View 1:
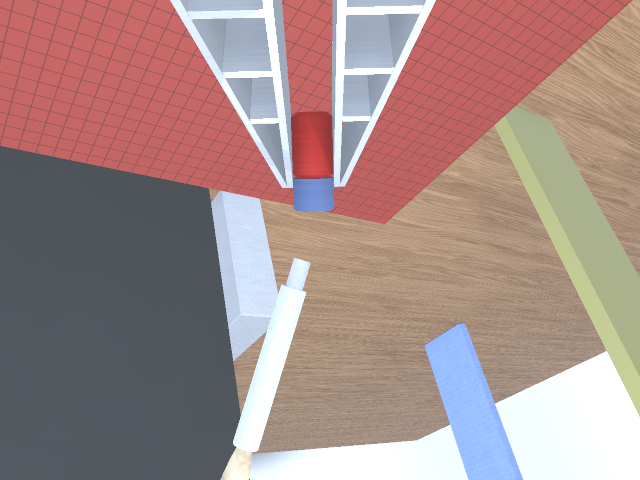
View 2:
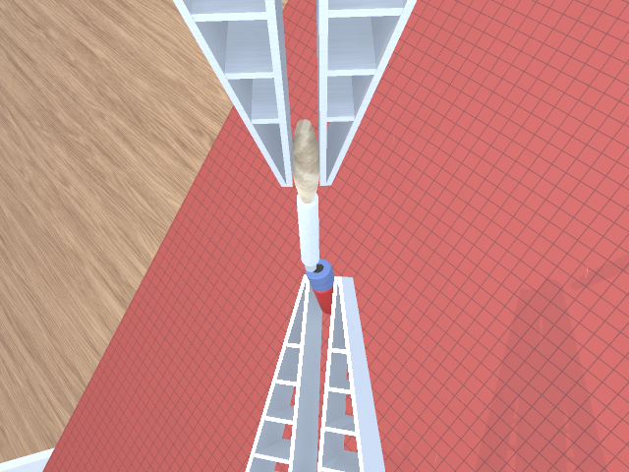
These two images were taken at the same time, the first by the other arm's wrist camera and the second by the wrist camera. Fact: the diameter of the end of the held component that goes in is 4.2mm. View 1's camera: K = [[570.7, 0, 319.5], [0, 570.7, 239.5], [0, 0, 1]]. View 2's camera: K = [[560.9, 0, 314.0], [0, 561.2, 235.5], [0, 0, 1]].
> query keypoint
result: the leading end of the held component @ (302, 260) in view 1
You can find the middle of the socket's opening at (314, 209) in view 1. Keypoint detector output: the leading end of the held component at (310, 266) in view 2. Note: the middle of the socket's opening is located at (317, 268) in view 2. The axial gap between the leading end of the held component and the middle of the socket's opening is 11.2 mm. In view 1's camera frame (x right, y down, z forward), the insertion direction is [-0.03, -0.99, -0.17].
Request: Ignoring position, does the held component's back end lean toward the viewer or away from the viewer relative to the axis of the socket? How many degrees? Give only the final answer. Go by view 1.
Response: 12 degrees toward

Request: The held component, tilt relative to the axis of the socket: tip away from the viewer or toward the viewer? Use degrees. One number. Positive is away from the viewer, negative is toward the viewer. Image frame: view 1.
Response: 12

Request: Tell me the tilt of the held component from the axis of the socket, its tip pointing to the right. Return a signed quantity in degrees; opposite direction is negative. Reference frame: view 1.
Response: 19

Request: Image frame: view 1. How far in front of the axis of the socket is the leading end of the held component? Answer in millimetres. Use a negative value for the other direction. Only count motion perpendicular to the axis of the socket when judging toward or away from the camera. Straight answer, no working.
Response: 8.5

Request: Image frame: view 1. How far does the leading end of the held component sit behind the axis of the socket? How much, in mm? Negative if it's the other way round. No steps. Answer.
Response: -8.5

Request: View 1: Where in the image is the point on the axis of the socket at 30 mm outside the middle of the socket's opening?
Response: (317, 323)

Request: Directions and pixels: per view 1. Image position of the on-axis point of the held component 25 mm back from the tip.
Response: (271, 360)

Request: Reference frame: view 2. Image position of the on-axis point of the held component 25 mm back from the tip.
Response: (309, 233)

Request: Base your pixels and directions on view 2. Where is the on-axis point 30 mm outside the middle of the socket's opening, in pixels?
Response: (295, 212)

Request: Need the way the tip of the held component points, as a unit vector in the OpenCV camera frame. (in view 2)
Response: [0.01, 0.48, 0.88]

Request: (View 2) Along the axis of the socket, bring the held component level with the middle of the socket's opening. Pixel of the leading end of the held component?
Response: (318, 286)

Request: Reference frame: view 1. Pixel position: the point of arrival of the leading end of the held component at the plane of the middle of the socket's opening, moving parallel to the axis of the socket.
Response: (301, 214)
